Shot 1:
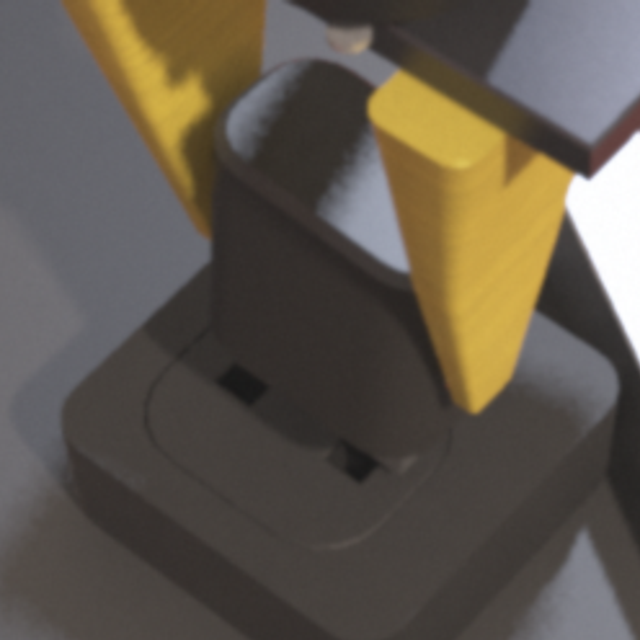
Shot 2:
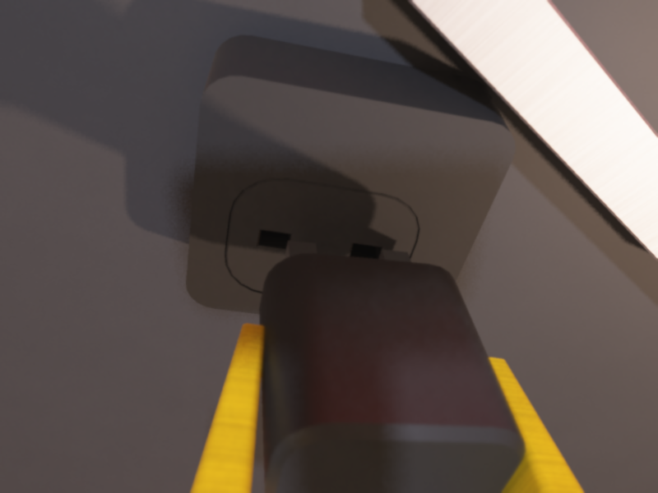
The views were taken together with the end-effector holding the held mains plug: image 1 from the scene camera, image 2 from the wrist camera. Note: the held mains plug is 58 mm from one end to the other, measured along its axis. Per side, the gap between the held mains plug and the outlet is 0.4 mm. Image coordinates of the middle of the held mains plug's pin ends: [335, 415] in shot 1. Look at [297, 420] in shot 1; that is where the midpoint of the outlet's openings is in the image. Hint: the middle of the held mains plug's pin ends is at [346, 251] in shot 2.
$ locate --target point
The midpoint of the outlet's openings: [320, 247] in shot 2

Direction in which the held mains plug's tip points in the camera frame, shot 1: [-0.07, 0.43, 0.90]
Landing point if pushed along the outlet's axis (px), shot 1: [336, 428]
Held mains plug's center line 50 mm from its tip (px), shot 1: [361, 202]

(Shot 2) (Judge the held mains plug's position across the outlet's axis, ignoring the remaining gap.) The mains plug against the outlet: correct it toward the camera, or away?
away

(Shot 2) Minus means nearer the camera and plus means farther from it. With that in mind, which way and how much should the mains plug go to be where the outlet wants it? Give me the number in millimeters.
+1.2 mm
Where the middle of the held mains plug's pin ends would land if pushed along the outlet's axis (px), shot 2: [346, 242]
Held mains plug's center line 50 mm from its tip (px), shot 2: [388, 437]

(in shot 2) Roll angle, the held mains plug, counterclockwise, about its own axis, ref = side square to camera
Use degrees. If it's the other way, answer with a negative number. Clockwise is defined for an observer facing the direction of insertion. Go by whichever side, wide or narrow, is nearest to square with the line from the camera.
-23
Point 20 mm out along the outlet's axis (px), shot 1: [291, 342]

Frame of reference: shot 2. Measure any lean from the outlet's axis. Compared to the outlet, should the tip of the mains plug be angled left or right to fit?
Right.

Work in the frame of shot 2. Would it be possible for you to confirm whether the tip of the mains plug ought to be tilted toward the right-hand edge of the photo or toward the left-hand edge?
It ought to be tilted toward the right-hand edge.
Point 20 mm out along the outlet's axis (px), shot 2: [322, 307]

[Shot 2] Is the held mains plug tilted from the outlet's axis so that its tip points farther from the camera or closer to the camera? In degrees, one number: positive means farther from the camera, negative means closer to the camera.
2

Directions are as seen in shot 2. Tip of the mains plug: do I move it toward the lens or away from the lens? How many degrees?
Toward the lens, 2°

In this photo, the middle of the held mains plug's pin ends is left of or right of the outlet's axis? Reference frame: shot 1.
Right

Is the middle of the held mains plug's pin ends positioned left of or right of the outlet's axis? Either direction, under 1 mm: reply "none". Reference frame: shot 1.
Right

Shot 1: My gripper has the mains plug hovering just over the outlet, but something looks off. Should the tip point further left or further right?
Further right.

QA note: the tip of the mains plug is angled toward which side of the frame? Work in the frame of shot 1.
Left
